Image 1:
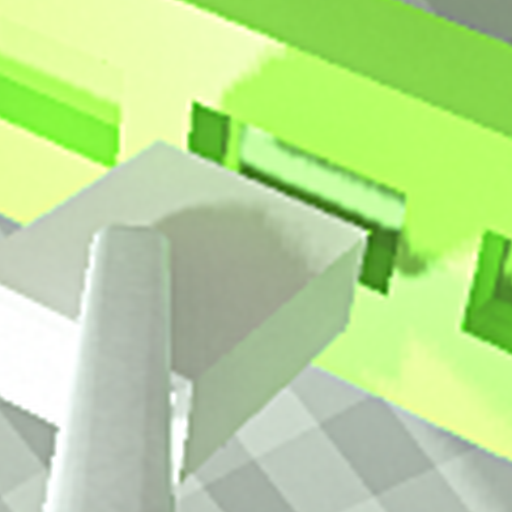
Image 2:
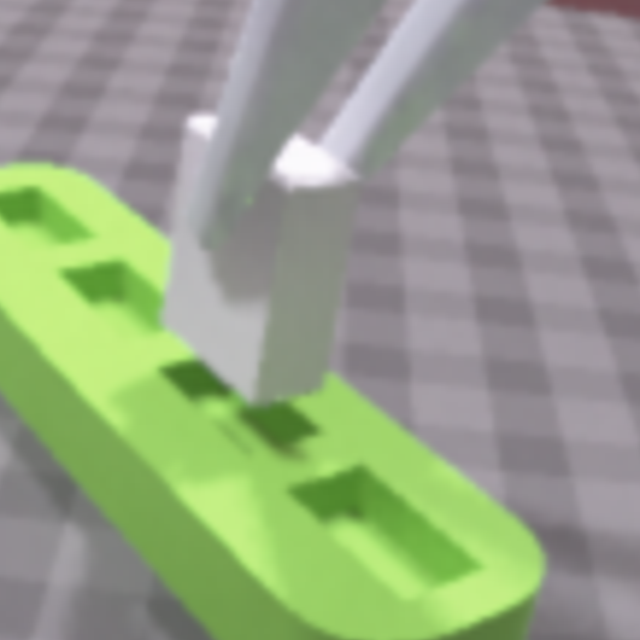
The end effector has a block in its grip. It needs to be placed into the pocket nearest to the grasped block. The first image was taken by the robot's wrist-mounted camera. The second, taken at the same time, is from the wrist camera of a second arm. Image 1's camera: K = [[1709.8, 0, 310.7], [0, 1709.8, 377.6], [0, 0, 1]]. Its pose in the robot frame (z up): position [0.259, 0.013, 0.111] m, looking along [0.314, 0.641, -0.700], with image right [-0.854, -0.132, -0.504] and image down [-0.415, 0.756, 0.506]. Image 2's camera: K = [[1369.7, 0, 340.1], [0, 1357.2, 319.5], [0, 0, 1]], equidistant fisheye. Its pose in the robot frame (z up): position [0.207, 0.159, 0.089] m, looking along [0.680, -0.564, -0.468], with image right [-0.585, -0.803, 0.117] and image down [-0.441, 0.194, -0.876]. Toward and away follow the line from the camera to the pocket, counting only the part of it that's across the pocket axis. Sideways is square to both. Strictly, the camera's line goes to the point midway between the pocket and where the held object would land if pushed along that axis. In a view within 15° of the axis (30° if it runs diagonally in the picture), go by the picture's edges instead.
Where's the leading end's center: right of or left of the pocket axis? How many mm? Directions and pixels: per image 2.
0.1 mm left
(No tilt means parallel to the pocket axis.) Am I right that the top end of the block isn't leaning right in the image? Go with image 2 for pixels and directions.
No
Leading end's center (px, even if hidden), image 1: [258, 229]
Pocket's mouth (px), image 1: [289, 198]
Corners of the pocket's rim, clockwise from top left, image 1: [192, 99], [408, 194], [387, 297], [181, 202]
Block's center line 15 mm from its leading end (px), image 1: [145, 316]
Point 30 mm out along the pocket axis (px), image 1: [52, 398]
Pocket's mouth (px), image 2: [237, 398]
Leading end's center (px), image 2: [239, 361]
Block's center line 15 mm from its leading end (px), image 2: [258, 231]
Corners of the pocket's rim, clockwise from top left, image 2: [153, 366], [228, 348], [325, 432], [247, 455]
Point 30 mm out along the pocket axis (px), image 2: [263, 136]
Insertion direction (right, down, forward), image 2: [-0.12, 0.88, 0.47]
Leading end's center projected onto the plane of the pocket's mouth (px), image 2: [235, 400]
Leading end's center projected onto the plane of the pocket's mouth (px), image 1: [290, 201]
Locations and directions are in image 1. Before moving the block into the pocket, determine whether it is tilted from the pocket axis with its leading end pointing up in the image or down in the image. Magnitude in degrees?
1.6° down
